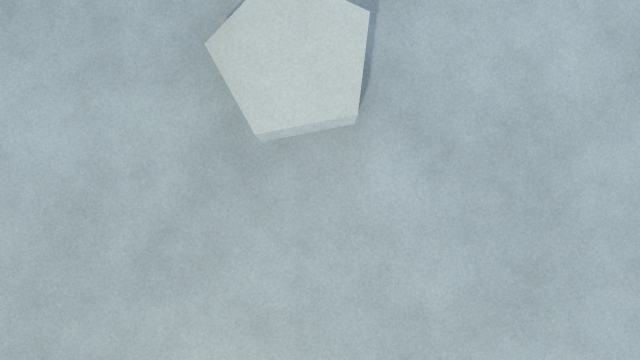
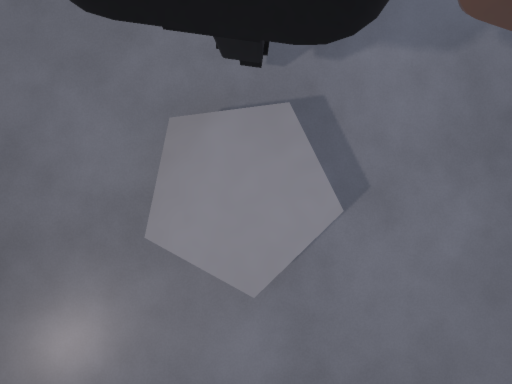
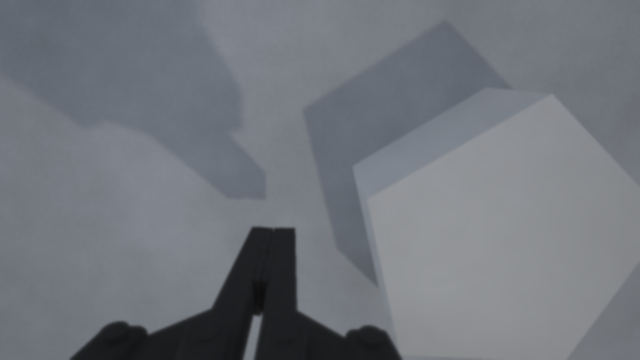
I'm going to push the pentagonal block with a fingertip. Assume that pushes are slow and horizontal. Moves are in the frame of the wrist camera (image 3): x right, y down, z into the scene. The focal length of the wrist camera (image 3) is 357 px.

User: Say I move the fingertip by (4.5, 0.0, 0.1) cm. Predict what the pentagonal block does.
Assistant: It slides along with almost no turn.
